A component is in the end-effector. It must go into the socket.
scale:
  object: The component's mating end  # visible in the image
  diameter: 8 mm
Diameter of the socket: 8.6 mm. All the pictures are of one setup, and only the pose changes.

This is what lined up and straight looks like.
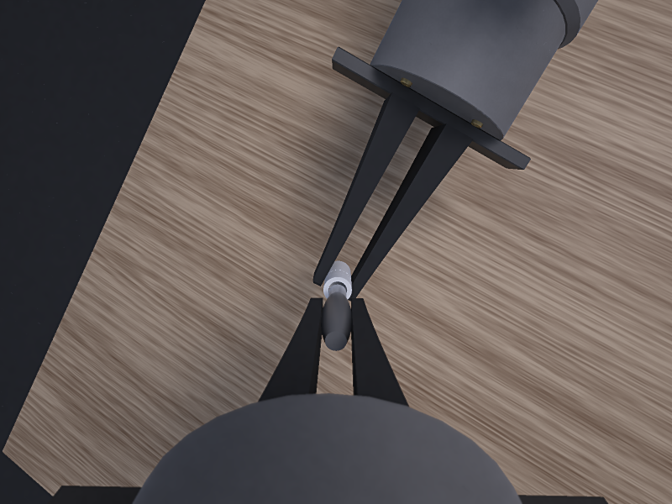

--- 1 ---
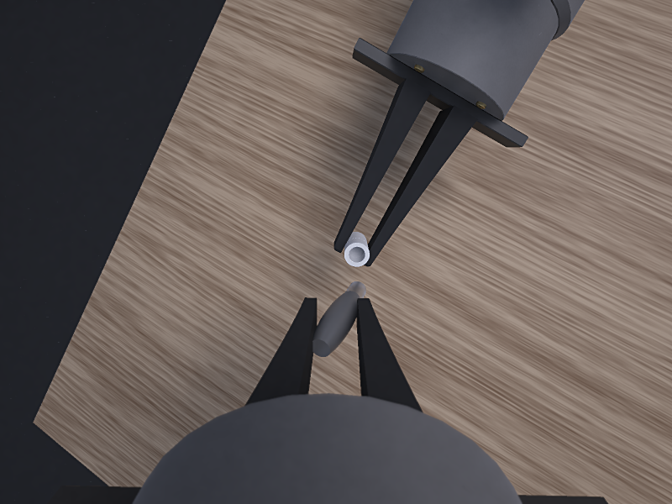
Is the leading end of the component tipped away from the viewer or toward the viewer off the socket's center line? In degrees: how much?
toward, 6°

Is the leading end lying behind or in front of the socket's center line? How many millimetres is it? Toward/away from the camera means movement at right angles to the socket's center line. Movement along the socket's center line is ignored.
behind, 7 mm

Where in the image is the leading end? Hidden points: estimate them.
(358, 288)

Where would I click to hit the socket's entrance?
(356, 254)

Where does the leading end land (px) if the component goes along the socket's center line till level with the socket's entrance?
(356, 267)

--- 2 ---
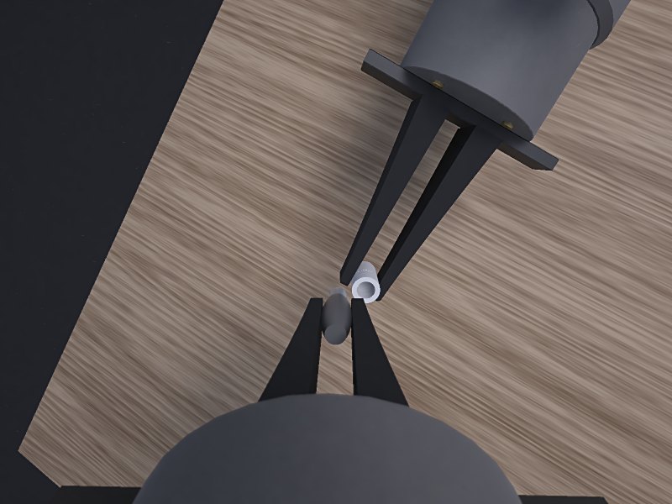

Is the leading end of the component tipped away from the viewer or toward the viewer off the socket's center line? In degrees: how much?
away, 5°

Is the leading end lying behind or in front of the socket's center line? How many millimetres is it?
0 mm

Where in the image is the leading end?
(337, 295)

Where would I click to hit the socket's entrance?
(365, 290)

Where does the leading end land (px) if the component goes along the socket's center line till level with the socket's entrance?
(338, 292)

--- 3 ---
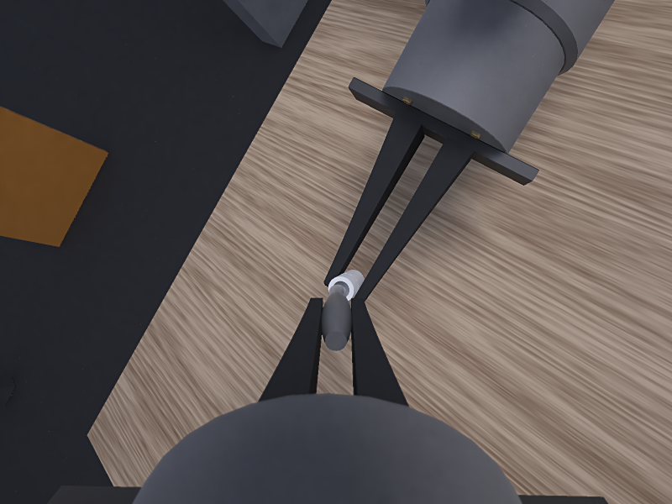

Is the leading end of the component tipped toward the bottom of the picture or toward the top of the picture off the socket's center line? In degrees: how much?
up, 11°

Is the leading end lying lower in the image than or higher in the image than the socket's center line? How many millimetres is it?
higher, 1 mm

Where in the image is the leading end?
(337, 292)

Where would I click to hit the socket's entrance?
(340, 289)

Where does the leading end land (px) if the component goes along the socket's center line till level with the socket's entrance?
(345, 287)
